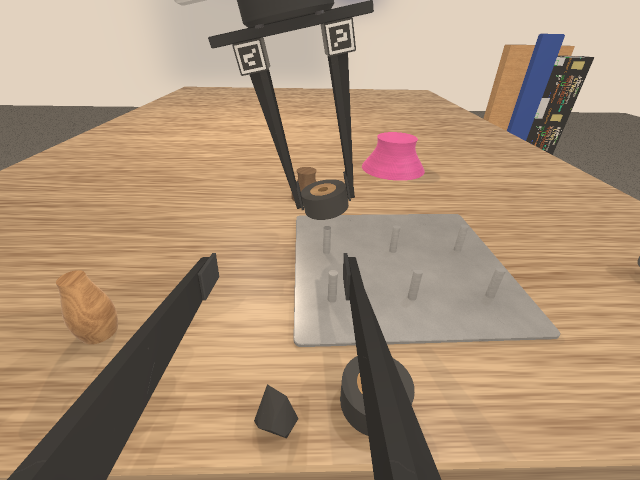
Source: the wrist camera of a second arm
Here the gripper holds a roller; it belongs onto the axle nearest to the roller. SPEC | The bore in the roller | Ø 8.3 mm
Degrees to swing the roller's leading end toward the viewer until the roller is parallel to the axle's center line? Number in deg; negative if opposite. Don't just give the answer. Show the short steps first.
If it were straight, the roller would be seen about 62° from end-on
It's seen about 62° from end-on
Its back end leans 62 - 62 = 0°
So: 0

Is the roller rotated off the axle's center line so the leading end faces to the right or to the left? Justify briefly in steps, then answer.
Leading end at (326, 208)
10 mm back along its center line: (324, 198)
If it were straight, that would be at (327, 197)
The difference has a component of 2.5 px to the left
At about 1.24 px/mm, that's 2.5 / 1.24 = 2.0 mm
Its back end leans asin(2.0 / 10) = 12° that way, so its leading end points to the right
So: Right

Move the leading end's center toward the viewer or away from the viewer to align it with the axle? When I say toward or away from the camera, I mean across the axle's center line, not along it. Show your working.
Leading end at (326, 208), axle at (327, 227)
Gap along the axis ≈ 14.9 mm
Pushed straight on, it lands at (326, 224)
Its miss has a component of 3.4 px away from the viewer
Scale that way ≈ 0.61 px/mm
Offset = 3.4 / 0.61 = 5.6 mm
So: Toward
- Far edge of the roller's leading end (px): (327, 198)
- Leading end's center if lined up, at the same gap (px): (327, 212)
